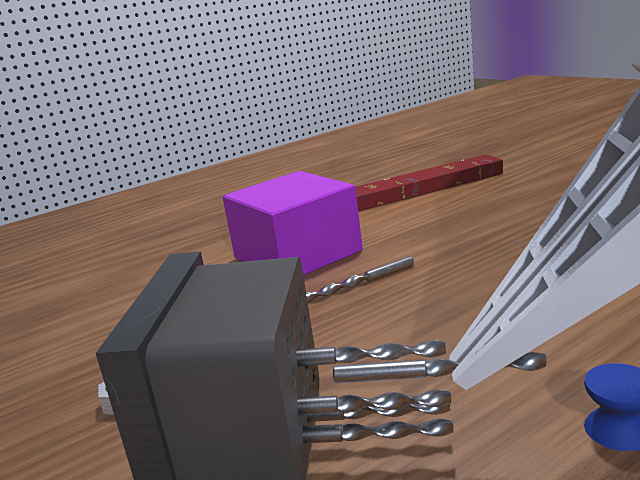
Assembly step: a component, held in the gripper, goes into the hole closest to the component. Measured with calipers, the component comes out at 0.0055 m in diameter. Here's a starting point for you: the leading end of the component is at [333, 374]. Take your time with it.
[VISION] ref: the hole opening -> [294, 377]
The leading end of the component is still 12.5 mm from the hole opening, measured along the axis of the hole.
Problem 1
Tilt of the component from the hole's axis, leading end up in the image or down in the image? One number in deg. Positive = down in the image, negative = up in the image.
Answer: 0.1
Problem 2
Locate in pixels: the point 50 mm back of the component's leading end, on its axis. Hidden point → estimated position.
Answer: [499, 363]
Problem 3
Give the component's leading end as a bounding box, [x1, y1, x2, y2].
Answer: [332, 367, 334, 381]
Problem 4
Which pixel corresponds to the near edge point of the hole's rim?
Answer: [292, 377]
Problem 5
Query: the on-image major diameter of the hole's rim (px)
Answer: 19 px
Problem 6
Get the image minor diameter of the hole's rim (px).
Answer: 3 px
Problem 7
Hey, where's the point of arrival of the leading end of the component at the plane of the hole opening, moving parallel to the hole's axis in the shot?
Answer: [294, 377]
